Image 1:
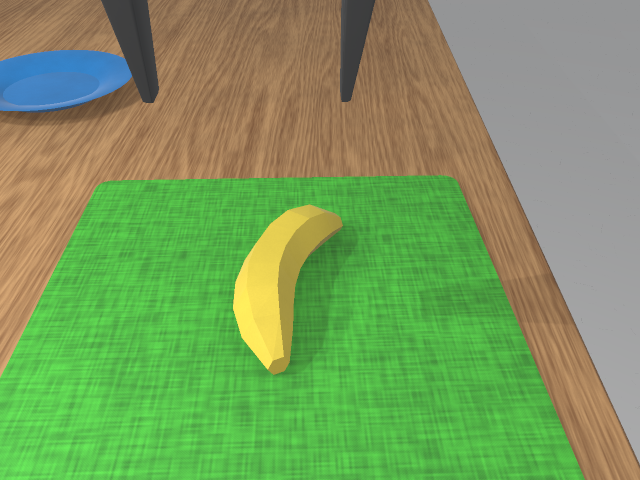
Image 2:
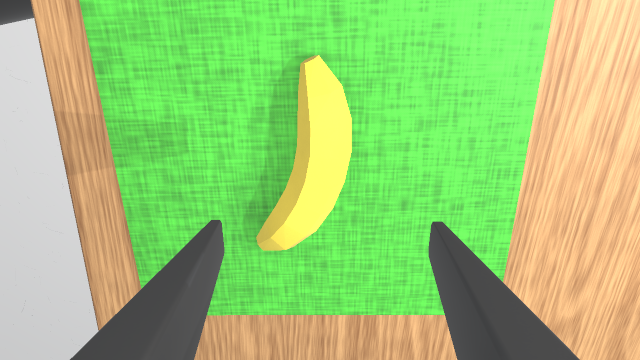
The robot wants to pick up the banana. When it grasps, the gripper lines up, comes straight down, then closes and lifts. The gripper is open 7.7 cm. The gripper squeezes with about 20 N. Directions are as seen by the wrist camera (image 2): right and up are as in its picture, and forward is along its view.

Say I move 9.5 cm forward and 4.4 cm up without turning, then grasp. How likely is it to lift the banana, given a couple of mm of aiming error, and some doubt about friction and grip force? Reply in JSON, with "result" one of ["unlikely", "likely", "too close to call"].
{"result": "too close to call"}

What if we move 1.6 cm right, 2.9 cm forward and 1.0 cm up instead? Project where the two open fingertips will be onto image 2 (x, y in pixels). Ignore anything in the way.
(272, 204) and (449, 205)

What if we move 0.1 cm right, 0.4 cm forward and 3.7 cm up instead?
(228, 139) and (431, 139)

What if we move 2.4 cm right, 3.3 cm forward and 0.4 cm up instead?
(291, 219) and (466, 220)

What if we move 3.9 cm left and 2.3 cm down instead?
(117, 298) and (323, 300)
